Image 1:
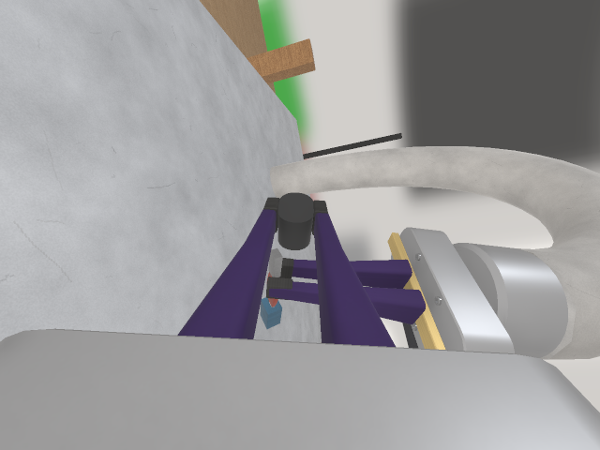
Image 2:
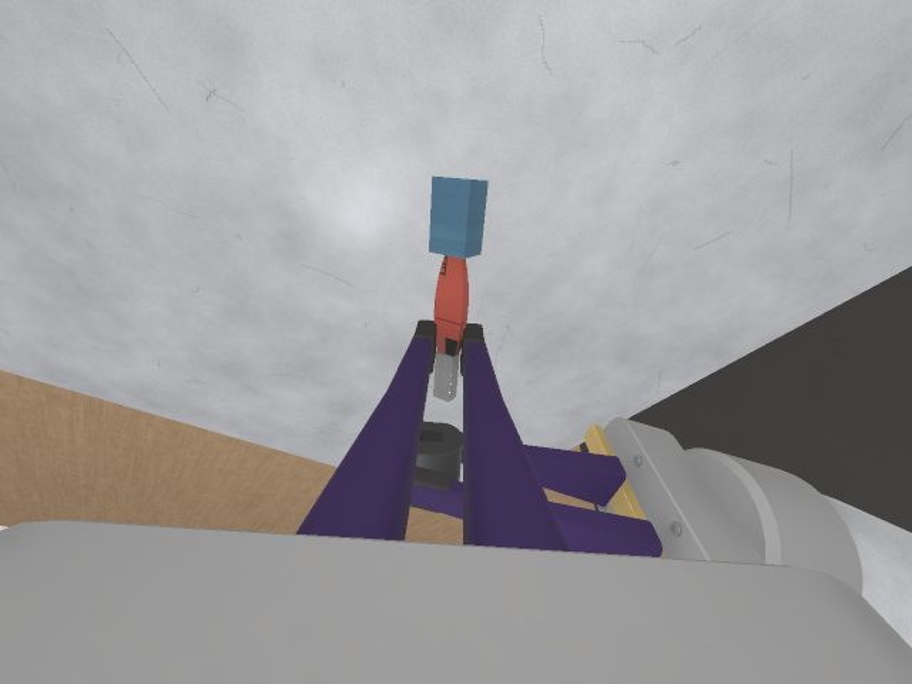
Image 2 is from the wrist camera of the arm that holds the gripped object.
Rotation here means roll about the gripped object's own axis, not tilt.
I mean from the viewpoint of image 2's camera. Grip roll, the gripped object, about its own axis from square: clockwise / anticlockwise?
clockwise

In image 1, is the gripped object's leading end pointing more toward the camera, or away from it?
toward

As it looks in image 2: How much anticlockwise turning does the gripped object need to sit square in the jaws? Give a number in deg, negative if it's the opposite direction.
31

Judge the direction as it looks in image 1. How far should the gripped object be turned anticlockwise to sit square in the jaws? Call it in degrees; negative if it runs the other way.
-31

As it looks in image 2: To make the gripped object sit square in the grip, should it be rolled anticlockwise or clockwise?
anticlockwise
